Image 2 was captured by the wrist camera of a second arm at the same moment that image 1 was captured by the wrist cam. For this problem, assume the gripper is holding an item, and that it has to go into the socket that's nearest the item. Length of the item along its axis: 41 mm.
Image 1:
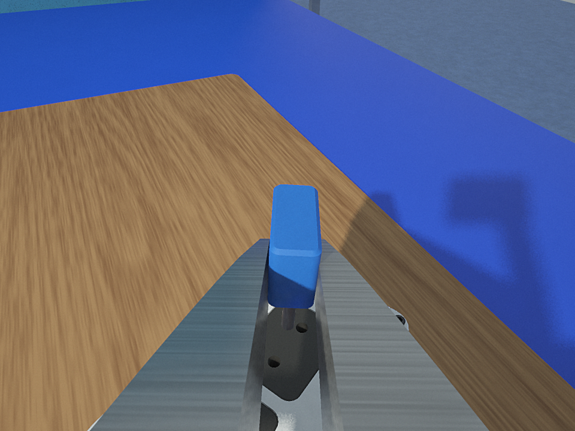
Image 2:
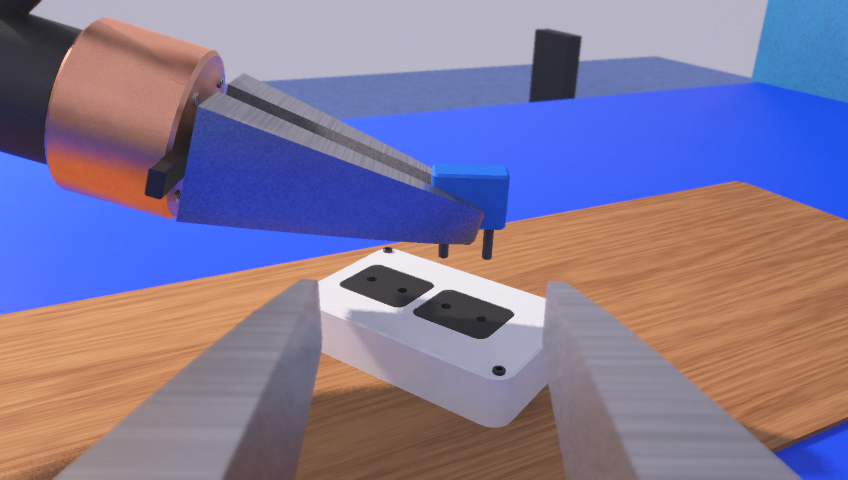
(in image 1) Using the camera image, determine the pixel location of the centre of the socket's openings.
(288, 344)
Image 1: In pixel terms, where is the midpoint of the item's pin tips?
(288, 303)
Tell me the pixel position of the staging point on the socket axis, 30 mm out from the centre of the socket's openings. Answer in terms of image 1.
(289, 296)
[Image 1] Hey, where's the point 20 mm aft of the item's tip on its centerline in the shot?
(291, 264)
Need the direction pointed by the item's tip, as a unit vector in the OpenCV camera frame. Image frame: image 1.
[-0.06, 0.77, 0.64]
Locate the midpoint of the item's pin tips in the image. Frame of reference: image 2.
(464, 257)
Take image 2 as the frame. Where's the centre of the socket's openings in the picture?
(463, 312)
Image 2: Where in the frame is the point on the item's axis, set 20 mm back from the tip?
(467, 215)
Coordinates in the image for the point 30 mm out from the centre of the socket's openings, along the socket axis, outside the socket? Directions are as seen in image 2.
(467, 252)
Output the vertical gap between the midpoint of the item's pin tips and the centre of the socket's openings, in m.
0.027
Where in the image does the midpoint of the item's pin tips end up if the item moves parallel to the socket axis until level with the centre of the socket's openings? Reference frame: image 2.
(461, 311)
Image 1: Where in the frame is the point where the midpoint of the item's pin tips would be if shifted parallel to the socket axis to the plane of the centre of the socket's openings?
(287, 345)
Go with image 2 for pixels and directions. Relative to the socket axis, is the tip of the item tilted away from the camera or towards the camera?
Away
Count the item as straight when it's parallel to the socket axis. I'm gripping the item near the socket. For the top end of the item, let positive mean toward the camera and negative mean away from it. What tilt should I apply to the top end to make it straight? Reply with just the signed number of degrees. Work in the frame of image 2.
-2.4
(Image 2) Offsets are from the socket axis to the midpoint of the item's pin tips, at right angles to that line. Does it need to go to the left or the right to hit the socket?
right
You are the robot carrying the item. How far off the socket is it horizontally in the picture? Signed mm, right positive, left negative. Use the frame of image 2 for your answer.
-1 mm
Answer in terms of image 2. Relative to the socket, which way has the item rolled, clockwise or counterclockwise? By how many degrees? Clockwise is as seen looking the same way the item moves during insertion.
35.0° counterclockwise
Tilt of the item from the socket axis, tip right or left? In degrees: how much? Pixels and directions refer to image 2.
0.4° left
